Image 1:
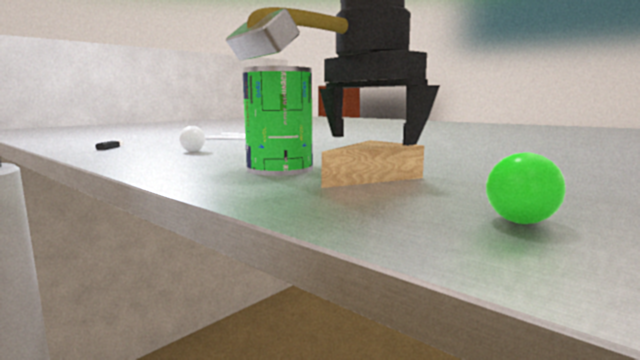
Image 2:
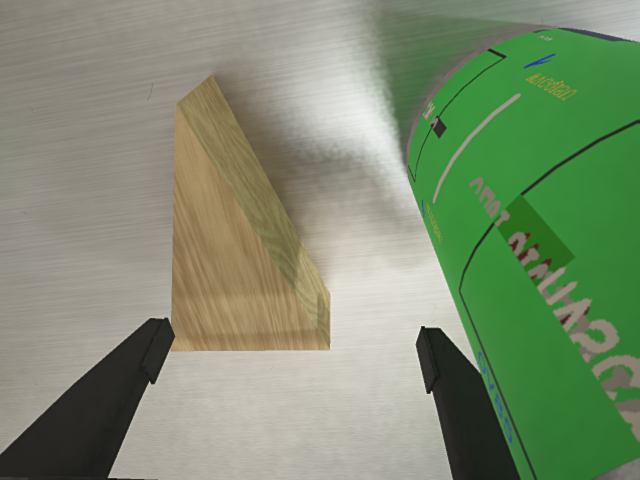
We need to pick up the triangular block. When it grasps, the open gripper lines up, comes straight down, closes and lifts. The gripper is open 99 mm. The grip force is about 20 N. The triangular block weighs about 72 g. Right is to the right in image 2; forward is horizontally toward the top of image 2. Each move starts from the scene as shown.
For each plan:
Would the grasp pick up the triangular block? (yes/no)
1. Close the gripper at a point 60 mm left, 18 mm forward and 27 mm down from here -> no
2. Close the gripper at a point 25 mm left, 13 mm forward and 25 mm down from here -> yes
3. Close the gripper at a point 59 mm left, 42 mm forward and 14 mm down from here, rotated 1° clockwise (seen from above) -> no
